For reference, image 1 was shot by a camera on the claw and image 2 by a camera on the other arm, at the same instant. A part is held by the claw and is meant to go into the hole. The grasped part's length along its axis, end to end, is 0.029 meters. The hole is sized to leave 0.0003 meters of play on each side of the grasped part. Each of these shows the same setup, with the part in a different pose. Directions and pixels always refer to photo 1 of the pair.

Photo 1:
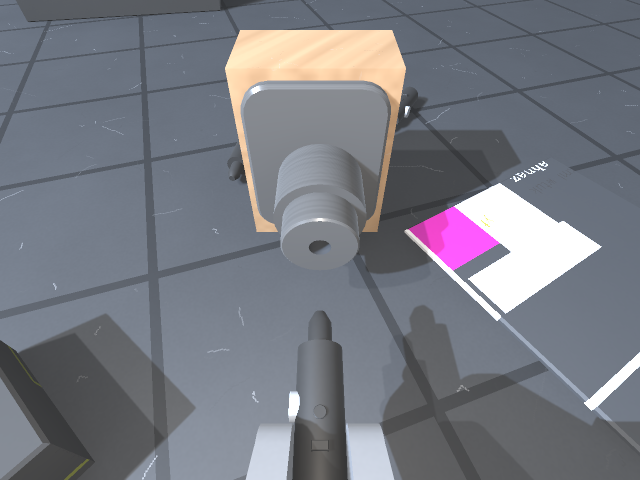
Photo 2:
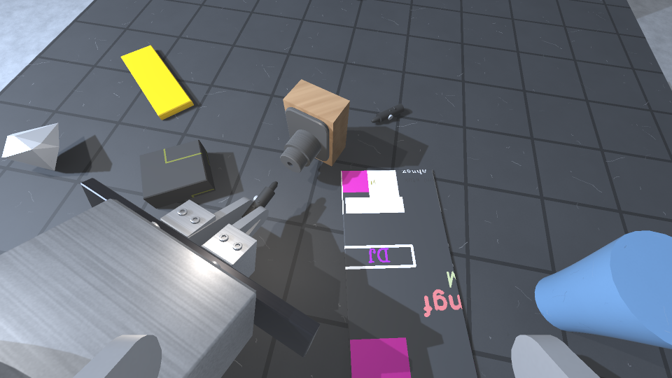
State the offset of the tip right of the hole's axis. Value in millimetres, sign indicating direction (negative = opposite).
0
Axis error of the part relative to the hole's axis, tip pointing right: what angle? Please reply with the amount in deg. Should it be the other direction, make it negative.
0
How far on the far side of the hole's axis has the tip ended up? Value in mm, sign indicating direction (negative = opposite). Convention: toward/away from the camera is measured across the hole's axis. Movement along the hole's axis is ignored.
0

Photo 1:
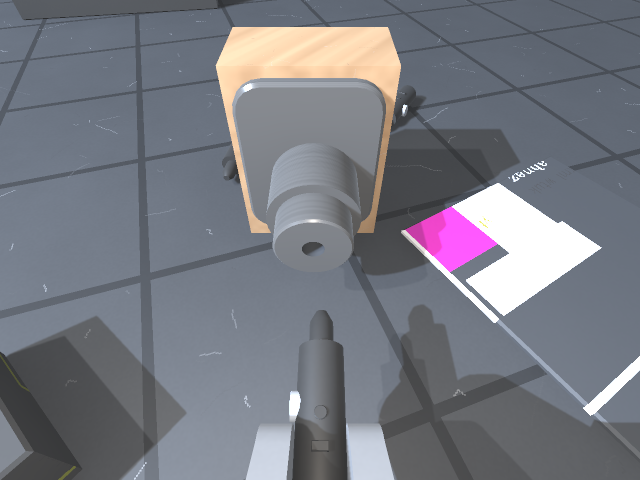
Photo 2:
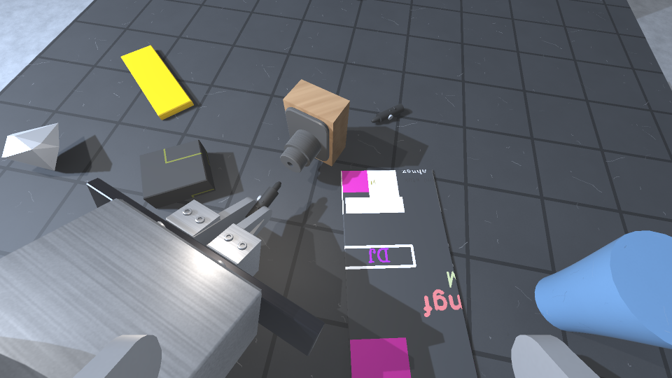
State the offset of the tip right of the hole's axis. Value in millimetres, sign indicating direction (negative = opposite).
+2
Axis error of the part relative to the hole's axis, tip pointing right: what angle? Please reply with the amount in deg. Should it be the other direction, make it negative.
+1
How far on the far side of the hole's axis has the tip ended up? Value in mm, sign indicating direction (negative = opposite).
+1

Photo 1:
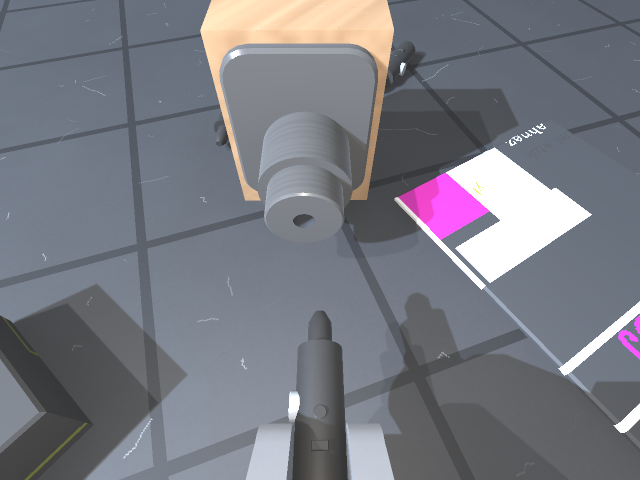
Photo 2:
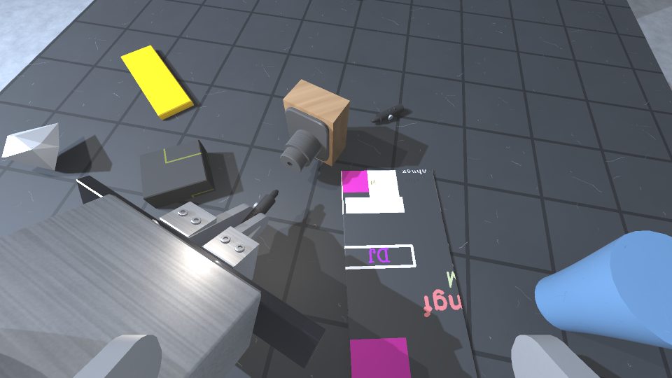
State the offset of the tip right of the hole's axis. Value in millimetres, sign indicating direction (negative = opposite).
+3
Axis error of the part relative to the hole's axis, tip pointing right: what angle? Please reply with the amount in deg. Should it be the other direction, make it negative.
0
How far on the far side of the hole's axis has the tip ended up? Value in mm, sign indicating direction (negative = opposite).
+2

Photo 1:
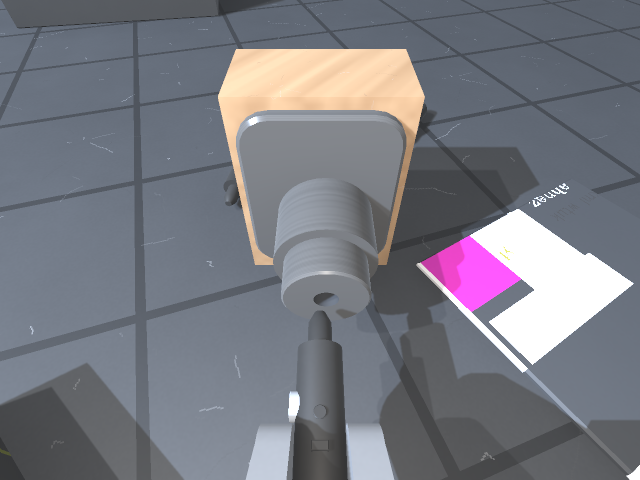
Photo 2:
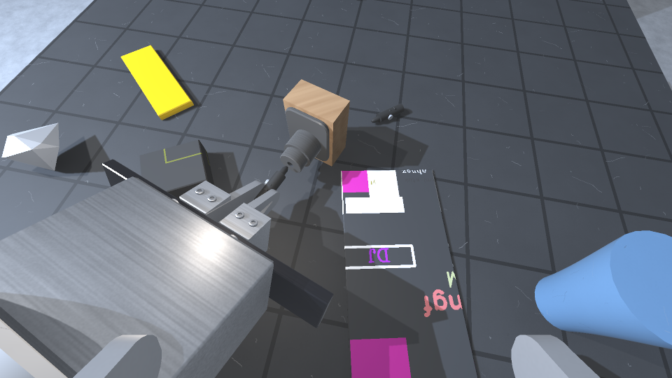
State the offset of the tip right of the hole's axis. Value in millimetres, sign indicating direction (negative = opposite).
-1
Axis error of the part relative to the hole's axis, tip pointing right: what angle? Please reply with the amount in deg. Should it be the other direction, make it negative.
0
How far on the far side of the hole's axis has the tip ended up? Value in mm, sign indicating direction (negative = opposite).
+1

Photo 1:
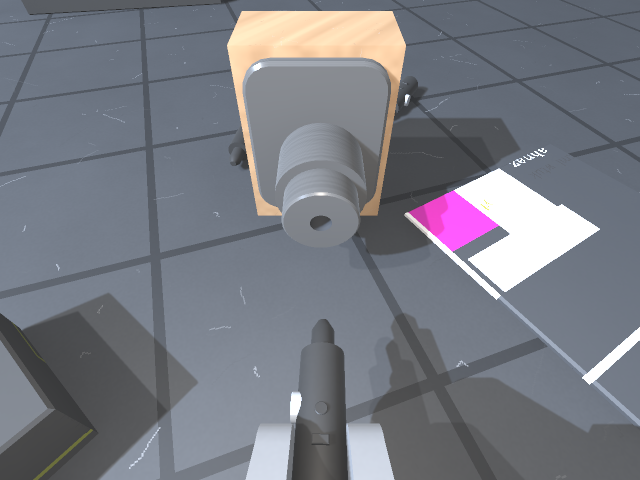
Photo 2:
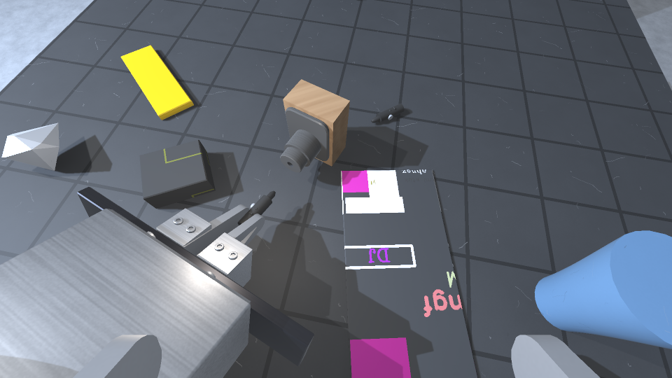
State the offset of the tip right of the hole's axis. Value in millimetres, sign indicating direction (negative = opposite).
0
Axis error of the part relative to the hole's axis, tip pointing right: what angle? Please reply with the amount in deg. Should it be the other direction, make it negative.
+1
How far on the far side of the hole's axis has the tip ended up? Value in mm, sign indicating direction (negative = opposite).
+6
